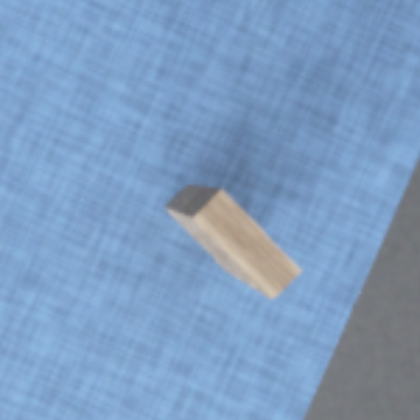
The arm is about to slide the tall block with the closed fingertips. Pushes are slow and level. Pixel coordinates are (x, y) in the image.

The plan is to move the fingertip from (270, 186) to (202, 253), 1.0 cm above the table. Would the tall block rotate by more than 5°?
Yes
